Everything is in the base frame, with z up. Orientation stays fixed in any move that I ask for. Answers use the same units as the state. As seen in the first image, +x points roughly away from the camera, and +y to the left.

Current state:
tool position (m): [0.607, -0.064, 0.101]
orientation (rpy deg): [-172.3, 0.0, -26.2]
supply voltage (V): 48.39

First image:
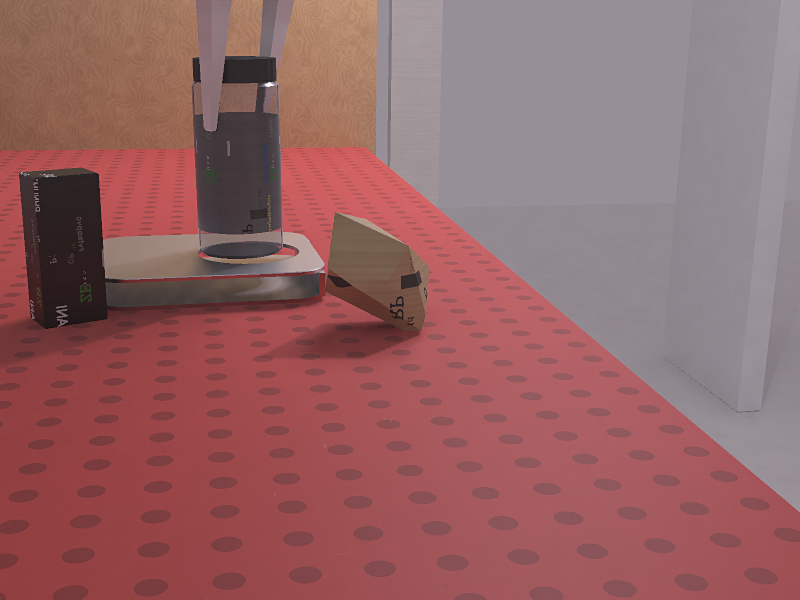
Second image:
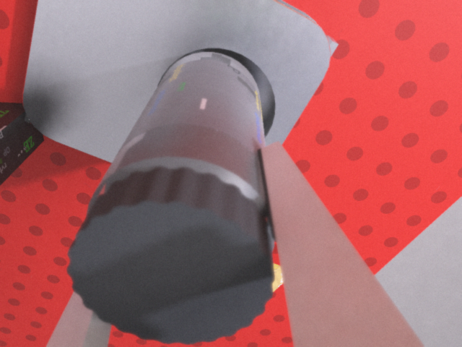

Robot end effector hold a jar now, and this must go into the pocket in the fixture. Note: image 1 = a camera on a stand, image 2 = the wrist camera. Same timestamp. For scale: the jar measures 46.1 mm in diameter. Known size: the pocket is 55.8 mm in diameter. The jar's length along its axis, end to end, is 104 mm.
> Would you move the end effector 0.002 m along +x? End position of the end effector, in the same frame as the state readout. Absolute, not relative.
[0.609, -0.064, 0.101]
